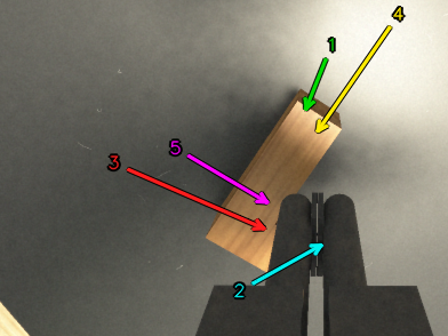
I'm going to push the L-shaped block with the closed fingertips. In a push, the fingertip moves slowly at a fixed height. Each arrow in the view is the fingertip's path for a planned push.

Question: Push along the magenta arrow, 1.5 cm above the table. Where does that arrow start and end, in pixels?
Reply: From (188, 156) to (266, 202)

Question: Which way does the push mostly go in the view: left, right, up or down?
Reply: right

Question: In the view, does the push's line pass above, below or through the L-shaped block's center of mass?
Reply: Below it

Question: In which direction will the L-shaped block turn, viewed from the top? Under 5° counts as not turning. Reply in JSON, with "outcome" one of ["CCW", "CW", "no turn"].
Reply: {"outcome": "CCW"}
